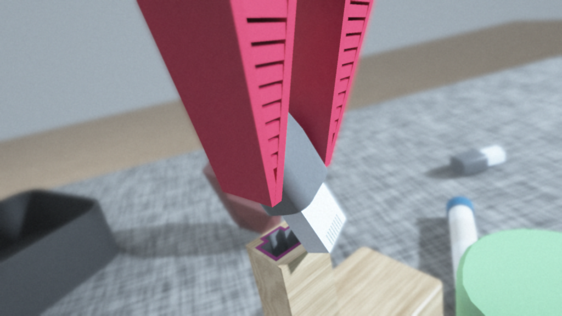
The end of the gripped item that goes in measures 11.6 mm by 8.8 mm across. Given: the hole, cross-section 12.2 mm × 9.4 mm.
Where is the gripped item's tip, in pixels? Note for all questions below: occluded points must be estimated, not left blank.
[327, 236]
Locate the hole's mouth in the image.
[285, 240]
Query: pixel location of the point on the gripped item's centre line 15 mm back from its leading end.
[298, 192]
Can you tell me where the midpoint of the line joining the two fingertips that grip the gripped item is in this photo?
[281, 176]
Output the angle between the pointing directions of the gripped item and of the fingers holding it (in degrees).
31
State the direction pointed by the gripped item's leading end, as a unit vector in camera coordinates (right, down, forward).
[0.52, 0.78, 0.36]
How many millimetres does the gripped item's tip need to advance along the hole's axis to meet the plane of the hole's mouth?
2.2 mm
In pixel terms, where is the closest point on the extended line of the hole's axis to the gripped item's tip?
[284, 233]
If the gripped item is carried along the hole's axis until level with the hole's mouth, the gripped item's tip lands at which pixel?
[328, 243]
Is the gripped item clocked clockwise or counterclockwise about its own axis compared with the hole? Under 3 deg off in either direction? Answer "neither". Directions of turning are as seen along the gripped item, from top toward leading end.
Counterclockwise
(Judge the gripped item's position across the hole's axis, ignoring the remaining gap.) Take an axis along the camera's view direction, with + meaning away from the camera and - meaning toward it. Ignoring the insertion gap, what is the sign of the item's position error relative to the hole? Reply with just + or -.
-
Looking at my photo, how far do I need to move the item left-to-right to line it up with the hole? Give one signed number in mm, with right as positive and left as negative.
-11.1 mm
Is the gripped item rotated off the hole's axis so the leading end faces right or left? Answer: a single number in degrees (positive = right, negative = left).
21
